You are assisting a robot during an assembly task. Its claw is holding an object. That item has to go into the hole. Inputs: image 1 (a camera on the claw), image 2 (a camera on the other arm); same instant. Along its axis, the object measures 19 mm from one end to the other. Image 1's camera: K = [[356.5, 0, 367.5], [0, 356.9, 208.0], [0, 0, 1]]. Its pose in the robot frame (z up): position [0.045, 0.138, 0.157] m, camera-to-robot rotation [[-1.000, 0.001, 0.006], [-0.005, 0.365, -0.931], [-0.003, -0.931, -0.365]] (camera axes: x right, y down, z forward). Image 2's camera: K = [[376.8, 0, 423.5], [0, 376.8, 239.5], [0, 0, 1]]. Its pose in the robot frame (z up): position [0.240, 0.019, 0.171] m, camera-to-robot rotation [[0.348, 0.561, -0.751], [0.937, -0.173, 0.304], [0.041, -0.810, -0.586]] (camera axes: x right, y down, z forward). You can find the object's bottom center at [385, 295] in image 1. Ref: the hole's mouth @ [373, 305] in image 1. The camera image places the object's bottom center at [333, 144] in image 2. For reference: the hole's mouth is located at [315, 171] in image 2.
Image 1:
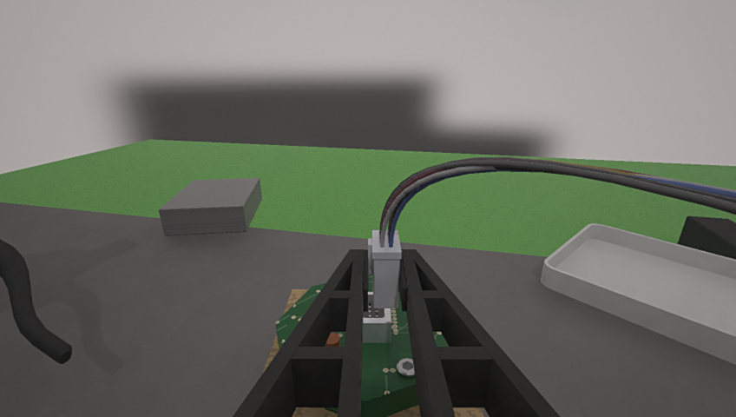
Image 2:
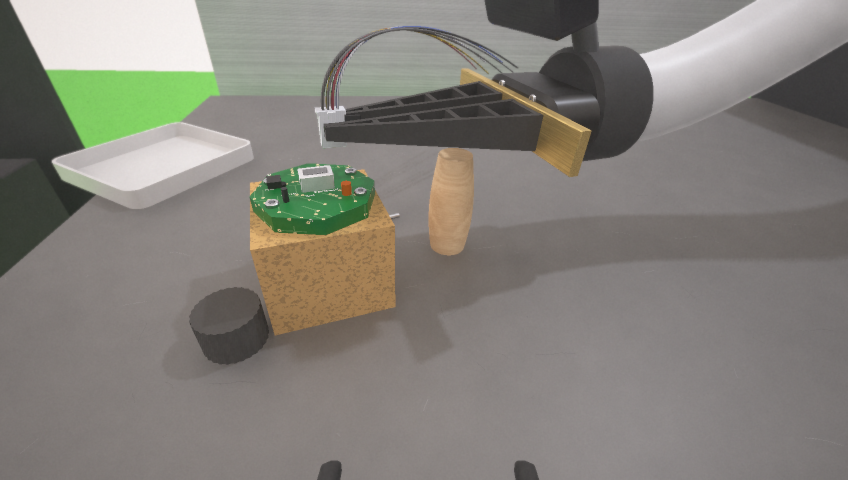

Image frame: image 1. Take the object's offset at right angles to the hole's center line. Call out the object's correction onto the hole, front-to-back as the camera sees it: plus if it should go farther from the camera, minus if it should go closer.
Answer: +11.7 mm
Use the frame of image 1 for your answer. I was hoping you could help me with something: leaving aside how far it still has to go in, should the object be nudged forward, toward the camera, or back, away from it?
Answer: back
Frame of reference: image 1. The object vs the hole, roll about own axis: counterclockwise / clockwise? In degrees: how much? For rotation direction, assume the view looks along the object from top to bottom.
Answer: 0 degrees
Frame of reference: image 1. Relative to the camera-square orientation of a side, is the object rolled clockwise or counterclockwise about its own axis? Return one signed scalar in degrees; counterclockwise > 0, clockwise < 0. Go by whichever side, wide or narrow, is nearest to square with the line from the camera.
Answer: 3
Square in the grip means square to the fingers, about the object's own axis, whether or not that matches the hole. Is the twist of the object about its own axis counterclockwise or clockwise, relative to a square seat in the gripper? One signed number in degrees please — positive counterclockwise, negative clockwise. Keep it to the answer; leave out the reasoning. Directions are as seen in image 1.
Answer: 0
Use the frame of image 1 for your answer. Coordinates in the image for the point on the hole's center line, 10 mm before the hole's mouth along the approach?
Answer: [373, 281]
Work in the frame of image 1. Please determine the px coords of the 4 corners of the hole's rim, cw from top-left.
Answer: [362, 294], [383, 294], [385, 317], [361, 317]
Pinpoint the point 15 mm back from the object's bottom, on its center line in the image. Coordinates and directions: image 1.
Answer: [385, 253]
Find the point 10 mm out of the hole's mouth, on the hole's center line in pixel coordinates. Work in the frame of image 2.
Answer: [312, 153]
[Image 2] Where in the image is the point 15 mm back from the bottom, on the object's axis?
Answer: [331, 117]
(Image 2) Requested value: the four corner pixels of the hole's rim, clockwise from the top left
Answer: [301, 169], [326, 166], [328, 172], [303, 175]
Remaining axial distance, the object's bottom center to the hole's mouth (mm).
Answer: 12.4 mm
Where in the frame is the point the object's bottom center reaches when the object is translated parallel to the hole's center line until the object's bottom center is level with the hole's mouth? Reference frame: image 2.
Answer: [336, 166]
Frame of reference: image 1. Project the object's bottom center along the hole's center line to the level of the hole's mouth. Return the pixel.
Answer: [384, 328]
